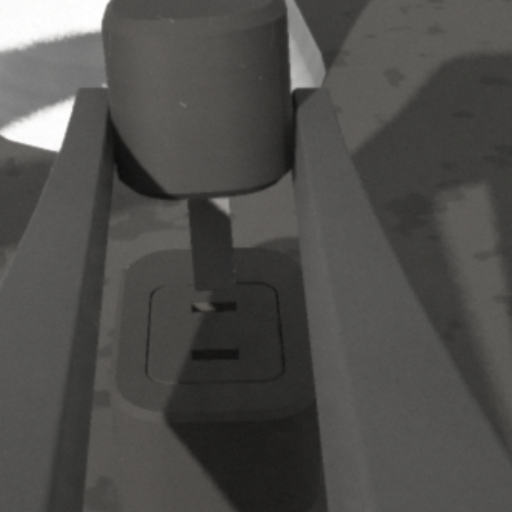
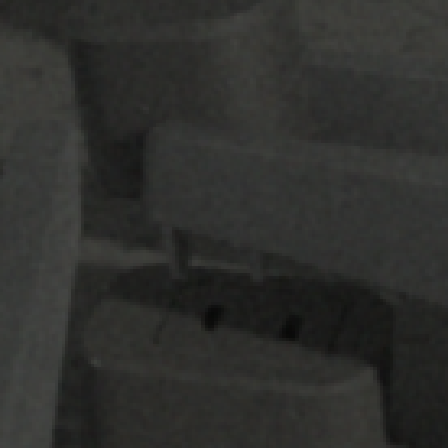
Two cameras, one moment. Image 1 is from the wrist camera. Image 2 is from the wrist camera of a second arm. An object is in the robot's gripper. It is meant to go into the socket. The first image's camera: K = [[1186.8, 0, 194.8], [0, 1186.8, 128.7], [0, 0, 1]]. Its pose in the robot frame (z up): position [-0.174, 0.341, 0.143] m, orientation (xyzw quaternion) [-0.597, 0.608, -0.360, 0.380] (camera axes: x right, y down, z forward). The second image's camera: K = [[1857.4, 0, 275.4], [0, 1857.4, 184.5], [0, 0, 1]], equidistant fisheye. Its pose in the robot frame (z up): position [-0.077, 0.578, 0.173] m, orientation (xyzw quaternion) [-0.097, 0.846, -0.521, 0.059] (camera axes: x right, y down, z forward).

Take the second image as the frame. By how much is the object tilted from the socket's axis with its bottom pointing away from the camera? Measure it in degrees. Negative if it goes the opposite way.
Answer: 1
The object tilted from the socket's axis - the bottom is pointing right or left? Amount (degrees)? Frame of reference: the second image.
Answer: 7° right
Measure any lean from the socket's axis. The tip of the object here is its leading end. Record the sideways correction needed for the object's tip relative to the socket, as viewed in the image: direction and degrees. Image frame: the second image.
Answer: Left, 7°
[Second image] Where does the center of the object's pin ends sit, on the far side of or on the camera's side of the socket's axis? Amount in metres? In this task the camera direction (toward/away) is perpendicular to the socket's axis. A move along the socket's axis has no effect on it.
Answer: 0.0015 m to the far side
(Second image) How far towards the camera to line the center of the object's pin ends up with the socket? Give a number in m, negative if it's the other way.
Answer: 0.0015
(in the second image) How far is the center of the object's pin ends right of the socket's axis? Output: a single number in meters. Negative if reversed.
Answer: -0.0045
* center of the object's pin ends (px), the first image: x=214, y=270
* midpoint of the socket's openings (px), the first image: x=214, y=330
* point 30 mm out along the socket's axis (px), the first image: x=209, y=166
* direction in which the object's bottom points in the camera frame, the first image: [0.08, 0.94, 0.34]
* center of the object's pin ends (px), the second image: x=221, y=270
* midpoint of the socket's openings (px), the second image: x=251, y=322
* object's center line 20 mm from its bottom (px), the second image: x=202, y=153
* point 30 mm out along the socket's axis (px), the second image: x=250, y=144
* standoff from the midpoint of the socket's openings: 0.0083 m
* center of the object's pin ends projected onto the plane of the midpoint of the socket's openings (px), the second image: x=222, y=318
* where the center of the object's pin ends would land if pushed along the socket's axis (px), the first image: x=216, y=312
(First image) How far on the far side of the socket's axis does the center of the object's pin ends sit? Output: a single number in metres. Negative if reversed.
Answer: 0.0047
